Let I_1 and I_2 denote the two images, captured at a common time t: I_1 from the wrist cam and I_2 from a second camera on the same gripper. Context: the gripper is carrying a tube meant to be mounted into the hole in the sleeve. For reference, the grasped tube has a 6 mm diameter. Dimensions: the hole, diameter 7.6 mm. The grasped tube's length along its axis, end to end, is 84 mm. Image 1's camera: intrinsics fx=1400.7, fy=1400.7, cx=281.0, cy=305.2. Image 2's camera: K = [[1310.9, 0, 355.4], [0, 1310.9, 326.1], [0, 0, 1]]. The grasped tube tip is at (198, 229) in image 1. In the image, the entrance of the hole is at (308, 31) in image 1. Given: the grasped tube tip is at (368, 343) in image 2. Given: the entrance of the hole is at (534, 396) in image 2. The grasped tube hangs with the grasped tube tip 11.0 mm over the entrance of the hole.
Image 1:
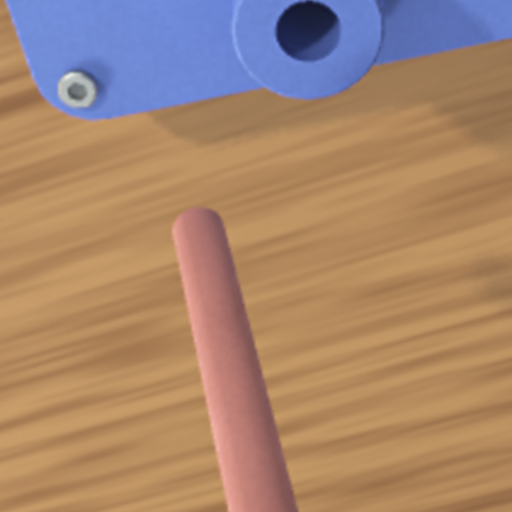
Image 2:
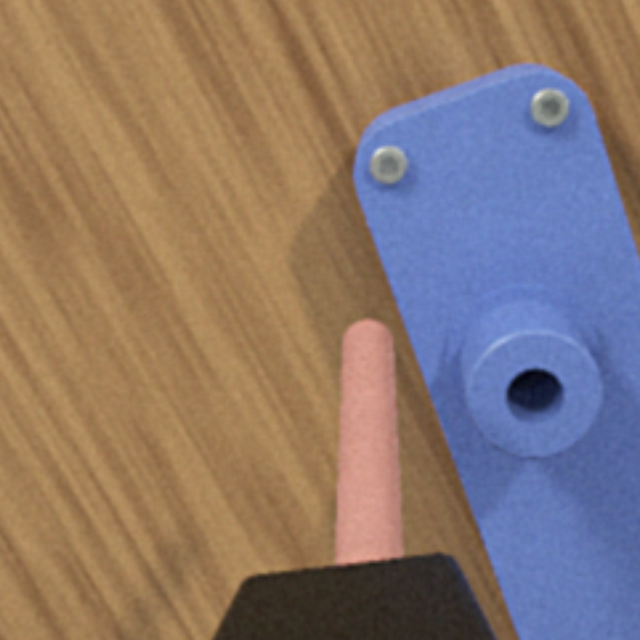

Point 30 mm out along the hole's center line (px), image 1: (313, 158)
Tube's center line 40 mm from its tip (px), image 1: (249, 452)
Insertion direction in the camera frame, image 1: [0.00, -0.57, 0.82]
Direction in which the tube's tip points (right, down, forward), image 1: [-0.17, -0.57, 0.81]
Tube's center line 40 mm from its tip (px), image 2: (369, 531)
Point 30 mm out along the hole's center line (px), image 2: (564, 484)
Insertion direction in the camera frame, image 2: [0.03, -0.26, 0.96]
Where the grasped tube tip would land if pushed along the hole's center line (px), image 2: (369, 319)
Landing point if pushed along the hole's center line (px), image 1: (202, 182)
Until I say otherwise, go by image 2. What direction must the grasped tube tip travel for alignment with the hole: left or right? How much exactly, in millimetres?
Right, 19.4 mm
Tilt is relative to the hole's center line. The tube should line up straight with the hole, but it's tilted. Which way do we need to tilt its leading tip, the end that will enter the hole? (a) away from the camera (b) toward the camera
a
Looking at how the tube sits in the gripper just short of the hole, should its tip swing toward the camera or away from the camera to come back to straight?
Its tip should swing 9.7° away from the camera.
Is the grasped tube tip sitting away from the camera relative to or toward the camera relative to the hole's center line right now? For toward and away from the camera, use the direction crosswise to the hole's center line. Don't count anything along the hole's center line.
Toward
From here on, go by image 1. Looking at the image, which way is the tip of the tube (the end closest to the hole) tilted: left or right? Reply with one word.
left
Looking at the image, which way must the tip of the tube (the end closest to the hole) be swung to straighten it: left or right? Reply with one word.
right
